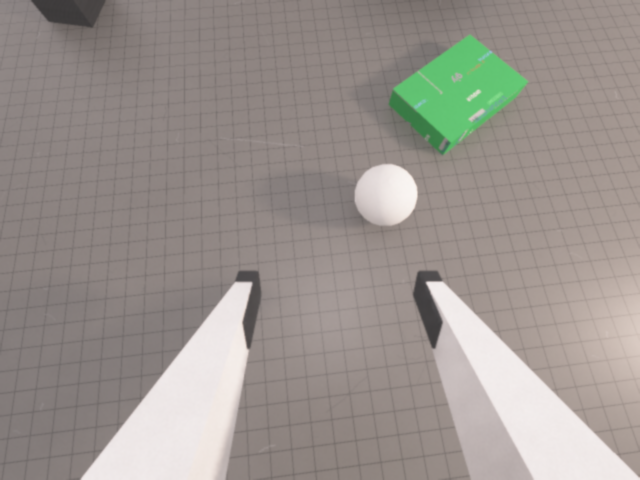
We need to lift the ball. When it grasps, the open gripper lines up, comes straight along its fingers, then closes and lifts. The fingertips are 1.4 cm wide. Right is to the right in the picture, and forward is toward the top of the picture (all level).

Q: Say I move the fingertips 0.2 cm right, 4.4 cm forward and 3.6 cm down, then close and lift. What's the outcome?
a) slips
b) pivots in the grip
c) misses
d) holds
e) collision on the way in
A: e

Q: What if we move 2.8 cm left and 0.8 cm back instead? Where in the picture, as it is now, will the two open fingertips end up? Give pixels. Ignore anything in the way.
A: (204, 299) and (360, 298)

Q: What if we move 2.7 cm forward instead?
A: (263, 233) and (410, 233)

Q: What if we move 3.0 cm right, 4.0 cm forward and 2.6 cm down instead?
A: (319, 226) and (445, 226)
